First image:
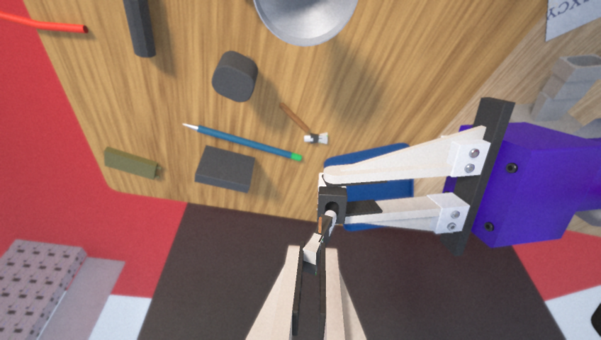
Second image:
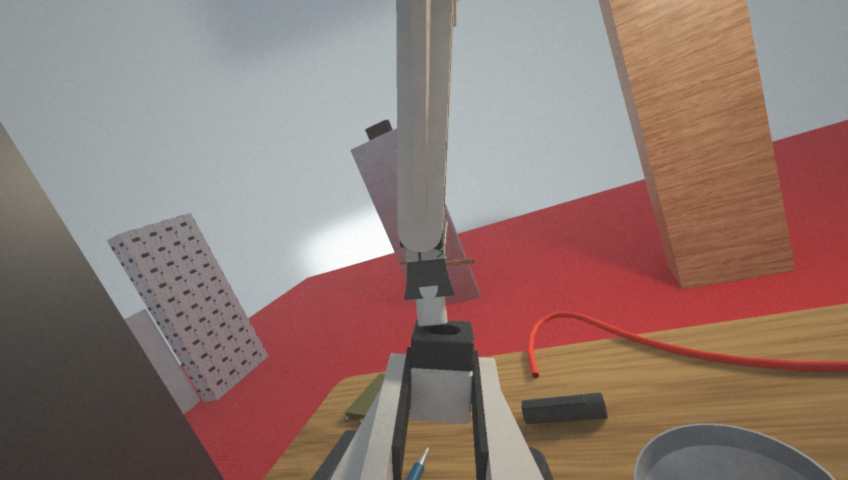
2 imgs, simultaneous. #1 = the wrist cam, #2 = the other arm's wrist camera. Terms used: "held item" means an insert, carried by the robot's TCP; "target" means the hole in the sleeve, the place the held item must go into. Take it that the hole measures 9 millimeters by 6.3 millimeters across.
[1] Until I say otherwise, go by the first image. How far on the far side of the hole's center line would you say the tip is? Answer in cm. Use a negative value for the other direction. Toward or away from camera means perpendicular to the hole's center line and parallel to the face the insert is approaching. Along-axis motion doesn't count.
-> 0.27
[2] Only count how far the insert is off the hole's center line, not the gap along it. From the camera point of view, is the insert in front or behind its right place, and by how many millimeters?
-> Behind, 2.7 mm
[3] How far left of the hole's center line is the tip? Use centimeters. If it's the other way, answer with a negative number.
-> 0.05
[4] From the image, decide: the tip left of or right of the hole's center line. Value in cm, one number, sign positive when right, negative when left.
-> -0.05
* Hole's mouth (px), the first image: [331, 210]
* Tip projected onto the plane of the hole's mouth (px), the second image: [432, 328]
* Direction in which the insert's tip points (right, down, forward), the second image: [0.10, 0.98, -0.16]
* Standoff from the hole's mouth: 0.12 cm
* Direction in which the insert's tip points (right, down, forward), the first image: [0.40, -0.51, 0.76]
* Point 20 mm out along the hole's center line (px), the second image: [445, 256]
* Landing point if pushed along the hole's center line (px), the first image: [330, 214]
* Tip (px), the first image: [331, 216]
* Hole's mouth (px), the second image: [443, 329]
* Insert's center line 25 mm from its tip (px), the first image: [311, 258]
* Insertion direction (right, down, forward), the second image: [-0.02, 0.98, 0.18]
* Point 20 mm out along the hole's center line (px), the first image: [333, 238]
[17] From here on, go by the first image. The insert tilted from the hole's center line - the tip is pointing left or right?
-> Right
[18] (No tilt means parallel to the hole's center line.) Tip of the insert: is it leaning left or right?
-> Right.
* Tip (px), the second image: [432, 324]
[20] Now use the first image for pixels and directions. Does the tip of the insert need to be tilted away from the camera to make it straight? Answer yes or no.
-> yes
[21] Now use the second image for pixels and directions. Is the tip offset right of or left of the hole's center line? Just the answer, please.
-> Left
